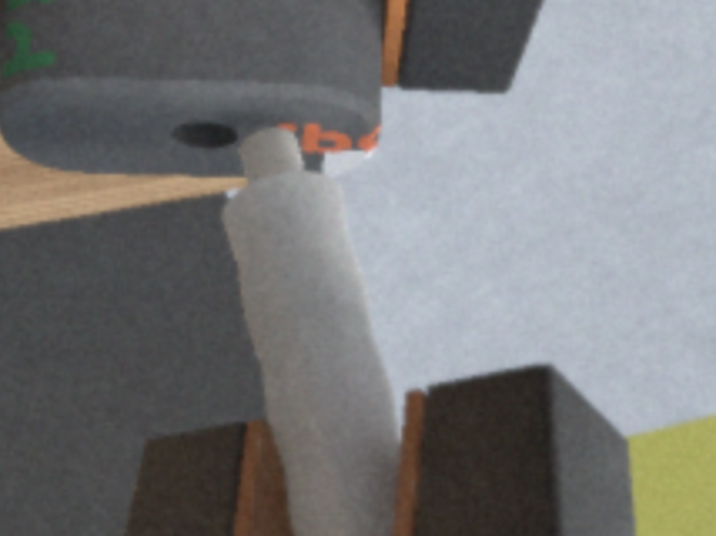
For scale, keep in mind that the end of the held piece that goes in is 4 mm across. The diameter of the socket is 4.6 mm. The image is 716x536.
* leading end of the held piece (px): [267, 143]
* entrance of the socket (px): [204, 135]
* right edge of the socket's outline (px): [236, 136]
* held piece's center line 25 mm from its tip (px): [347, 472]

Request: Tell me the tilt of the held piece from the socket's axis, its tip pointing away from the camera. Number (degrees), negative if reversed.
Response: 10
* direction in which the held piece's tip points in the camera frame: [-0.21, -0.89, 0.40]
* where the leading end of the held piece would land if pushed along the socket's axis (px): [268, 117]

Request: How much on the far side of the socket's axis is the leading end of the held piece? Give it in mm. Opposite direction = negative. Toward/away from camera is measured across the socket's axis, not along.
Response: -4
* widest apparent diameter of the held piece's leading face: 58 px
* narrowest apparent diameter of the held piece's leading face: 31 px

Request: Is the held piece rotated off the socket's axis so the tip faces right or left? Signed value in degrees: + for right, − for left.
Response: -13

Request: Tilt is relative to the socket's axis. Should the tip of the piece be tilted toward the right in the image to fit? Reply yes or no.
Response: yes
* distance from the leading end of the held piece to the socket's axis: 6 mm
